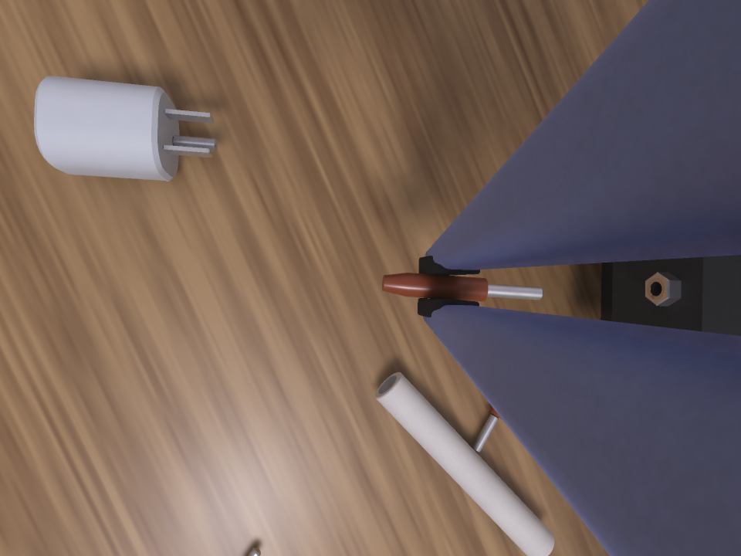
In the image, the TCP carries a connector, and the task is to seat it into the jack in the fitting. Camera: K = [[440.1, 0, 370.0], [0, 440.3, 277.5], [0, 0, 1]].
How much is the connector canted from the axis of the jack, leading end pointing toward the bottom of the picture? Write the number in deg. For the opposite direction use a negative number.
+2

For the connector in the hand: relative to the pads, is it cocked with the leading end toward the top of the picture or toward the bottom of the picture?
Down

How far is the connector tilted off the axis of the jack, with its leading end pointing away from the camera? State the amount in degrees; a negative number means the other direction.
-5

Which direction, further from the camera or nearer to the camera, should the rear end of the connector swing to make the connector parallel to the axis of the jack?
Nearer

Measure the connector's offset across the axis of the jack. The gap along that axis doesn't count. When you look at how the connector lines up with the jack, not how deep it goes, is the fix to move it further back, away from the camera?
Yes

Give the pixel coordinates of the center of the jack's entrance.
(655,288)

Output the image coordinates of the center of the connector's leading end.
(541,293)

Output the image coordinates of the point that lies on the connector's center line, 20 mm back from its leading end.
(477,289)

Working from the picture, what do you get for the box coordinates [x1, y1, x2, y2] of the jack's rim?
[650, 281, 662, 296]

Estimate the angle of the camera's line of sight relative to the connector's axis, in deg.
63

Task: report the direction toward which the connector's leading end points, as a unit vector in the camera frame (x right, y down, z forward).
[0.99, 0.07, 0.10]

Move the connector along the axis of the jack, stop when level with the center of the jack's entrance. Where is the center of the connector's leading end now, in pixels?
(664,296)

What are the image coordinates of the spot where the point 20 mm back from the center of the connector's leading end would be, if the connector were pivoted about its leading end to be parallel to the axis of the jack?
(479,292)

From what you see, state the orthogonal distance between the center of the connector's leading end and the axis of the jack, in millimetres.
4.1
